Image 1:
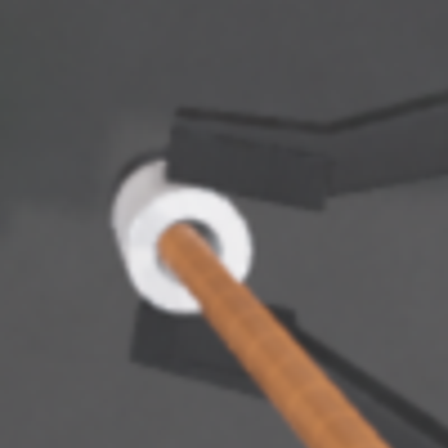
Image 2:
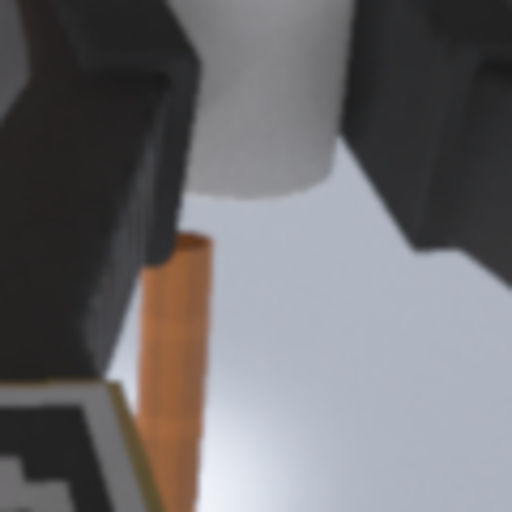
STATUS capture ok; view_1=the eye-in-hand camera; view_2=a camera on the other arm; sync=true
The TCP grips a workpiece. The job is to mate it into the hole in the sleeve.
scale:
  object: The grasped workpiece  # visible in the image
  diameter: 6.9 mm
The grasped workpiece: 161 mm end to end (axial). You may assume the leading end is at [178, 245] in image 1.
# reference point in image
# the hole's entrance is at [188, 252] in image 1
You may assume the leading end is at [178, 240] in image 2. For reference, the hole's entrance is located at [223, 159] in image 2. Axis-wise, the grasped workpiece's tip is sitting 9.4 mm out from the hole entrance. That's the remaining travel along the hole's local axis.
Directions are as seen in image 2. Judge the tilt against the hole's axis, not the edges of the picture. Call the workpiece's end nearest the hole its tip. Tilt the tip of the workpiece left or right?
Right

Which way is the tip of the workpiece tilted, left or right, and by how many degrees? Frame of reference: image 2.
Left, 4 degrees

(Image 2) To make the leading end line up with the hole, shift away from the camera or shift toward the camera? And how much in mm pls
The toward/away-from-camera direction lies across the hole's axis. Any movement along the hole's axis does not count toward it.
toward, 2.2 mm

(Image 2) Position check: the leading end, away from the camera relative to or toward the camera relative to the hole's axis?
away

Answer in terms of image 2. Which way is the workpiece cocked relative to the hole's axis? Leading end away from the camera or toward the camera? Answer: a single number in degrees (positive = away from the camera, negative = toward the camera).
6

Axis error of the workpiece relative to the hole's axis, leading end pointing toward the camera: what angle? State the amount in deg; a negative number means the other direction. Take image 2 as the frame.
-6
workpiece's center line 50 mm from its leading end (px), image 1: [258, 340]
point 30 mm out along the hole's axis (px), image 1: [210, 294]
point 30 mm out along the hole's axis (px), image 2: [188, 445]
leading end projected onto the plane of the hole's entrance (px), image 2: [187, 147]
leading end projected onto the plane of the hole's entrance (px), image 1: [172, 233]

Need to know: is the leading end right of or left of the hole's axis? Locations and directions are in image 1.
left

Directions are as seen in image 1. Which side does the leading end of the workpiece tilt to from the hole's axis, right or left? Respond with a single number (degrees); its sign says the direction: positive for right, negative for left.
-6
